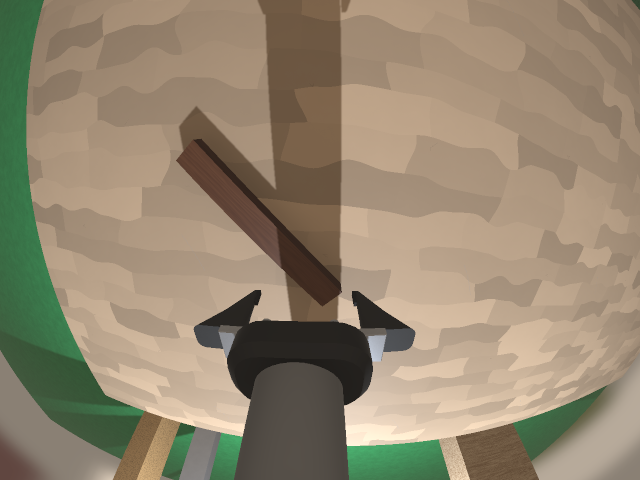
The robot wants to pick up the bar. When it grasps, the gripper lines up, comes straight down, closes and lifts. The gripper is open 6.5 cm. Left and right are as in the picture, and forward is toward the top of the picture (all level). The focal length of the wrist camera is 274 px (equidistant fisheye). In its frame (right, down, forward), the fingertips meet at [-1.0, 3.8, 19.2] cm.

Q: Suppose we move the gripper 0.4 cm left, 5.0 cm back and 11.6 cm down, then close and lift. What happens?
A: It swings in the fingers, since they grip too far from its center of mass.

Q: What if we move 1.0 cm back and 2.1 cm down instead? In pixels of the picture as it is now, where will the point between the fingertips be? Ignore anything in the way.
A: [307, 288]

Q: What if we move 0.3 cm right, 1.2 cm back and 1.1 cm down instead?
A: [310, 298]
